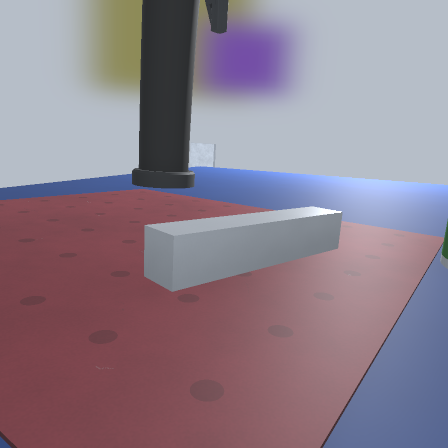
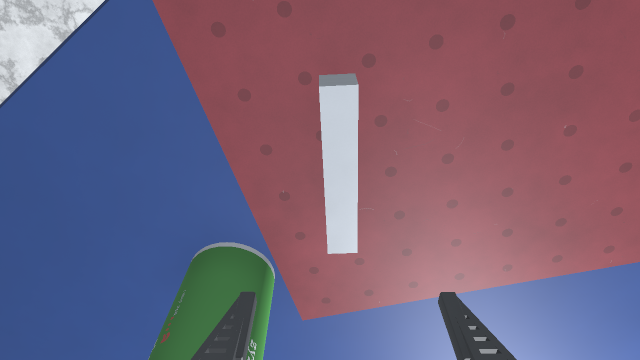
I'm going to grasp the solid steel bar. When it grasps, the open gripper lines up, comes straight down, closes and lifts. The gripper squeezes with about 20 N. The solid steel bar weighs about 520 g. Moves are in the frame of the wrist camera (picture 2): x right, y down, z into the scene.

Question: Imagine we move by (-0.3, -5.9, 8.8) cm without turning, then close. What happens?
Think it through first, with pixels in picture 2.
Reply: Open fingertips: (275, 164) and (390, 164)
Their height above the table: 1.5 cm
Way in: clear.
The fingers overlap it by 0.9 cm from their tips.
Width at the pads: 2.2 cm
Once gripped, the pads press on it head-on.
Weight: about 520 g
Center of mass: (340, 172), 0.8 cm horizontally from the middle of where it's gripped
The pads can hold that.
Answer: It's held firmly, and lifts cleanly.

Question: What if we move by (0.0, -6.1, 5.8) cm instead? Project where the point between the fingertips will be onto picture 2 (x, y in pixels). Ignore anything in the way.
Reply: (339, 159)

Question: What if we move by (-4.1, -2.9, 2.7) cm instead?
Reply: (260, 220)

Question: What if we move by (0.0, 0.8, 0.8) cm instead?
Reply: (345, 309)

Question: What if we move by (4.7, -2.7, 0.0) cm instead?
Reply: (459, 231)

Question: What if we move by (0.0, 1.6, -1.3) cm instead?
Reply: (349, 350)

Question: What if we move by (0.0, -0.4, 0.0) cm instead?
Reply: (347, 286)

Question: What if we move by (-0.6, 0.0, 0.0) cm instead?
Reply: (333, 296)

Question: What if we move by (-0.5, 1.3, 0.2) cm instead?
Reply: (334, 325)
